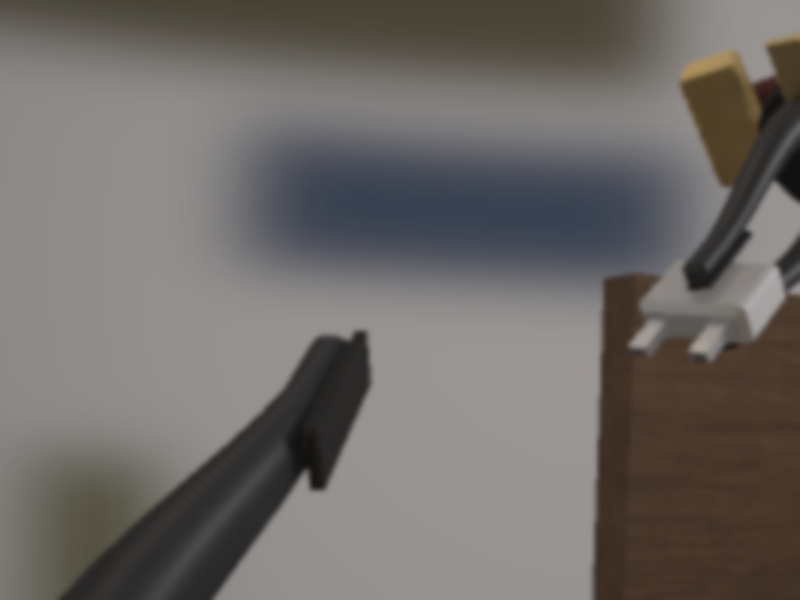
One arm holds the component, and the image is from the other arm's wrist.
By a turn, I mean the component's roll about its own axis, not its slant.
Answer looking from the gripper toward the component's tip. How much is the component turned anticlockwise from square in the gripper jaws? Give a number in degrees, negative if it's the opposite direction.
6.6
